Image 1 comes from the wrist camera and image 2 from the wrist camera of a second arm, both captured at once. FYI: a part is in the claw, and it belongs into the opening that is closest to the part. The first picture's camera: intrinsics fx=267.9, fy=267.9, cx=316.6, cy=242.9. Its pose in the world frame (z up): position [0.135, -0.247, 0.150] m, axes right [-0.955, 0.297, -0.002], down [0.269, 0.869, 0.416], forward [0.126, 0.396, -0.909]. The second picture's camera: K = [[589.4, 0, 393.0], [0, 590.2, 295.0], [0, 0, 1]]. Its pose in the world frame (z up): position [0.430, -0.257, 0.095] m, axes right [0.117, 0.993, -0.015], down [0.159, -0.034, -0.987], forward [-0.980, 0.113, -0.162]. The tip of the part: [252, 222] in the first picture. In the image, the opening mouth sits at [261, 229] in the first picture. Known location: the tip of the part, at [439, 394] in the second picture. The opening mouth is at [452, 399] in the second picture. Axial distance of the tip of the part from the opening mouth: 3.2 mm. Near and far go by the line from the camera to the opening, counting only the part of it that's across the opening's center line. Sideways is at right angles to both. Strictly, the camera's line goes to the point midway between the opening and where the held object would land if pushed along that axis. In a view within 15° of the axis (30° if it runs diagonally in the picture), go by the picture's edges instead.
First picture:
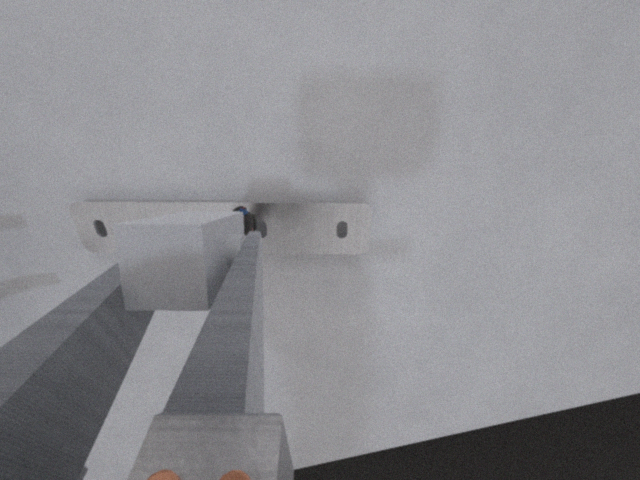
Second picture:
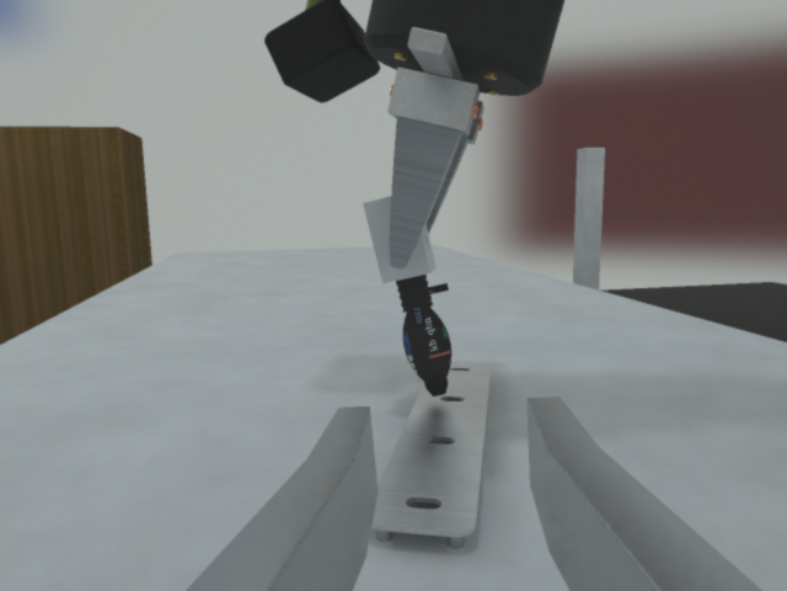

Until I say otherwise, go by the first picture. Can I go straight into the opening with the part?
No. Swing the part's back end 7° to the right and 11° away from the viewer, pivoting on its tip. Shift the part 6.2 mm to the right and 2.6 mm away from the viewer. Then guide it straight in.
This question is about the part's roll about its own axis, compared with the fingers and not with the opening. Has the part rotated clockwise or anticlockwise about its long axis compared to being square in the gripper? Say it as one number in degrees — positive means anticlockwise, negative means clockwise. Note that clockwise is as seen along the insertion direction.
0
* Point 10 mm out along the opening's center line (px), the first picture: [257, 236]
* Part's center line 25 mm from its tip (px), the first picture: [239, 228]
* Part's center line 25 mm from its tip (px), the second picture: [425, 340]
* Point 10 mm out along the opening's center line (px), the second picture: [452, 377]
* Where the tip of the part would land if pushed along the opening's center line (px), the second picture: [439, 401]
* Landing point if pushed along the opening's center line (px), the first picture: [253, 220]
